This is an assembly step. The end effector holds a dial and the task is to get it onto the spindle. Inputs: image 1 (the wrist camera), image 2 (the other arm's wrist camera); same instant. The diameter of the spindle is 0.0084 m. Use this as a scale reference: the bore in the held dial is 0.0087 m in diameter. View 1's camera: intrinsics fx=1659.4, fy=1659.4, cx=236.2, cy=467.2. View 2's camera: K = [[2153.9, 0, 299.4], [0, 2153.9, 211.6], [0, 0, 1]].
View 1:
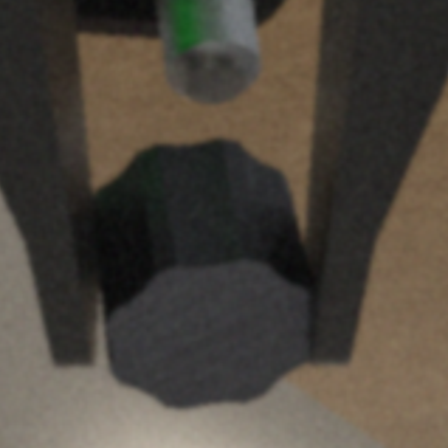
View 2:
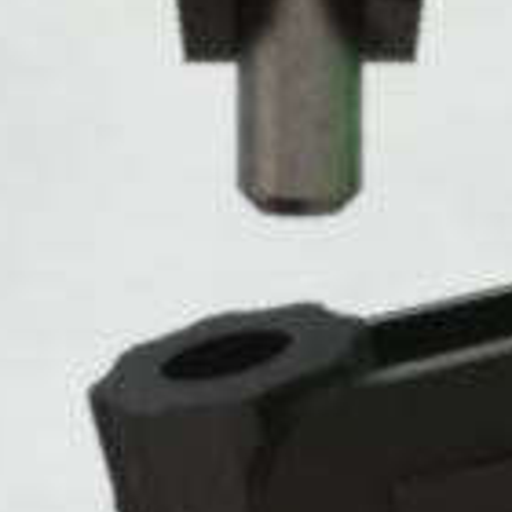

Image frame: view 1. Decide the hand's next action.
Tilt the dial's rear end 2° to the left and 15° further from the camera, pivoting on its leading end. Shift the dial 3.7 mm to the right and 6.7 mm nearer to the camera. Then guide it straight on.
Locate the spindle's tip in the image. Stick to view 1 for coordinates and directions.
[215, 86]
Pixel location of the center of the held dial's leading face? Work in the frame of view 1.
[190, 214]
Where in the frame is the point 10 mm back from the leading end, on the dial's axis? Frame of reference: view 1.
[204, 295]
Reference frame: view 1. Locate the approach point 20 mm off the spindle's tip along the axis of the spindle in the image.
[244, 287]
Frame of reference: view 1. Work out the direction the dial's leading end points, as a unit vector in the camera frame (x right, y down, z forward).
[-0.14, -0.78, 0.61]
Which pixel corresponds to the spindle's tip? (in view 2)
[299, 212]
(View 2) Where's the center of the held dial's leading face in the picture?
[225, 354]
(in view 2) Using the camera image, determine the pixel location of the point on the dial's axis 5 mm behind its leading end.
[244, 426]
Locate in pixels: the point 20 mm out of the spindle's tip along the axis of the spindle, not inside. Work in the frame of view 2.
[299, 506]
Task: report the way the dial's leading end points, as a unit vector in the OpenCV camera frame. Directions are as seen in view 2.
[-0.23, -0.94, -0.26]
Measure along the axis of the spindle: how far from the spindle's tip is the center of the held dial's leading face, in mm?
8.4 mm
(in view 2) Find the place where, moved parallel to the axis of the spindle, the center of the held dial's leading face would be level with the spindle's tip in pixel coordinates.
[225, 224]
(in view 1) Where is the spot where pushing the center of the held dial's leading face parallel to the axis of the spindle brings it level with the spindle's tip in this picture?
[180, 135]
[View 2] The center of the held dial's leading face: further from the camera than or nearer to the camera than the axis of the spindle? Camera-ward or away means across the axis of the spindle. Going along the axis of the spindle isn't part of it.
Nearer
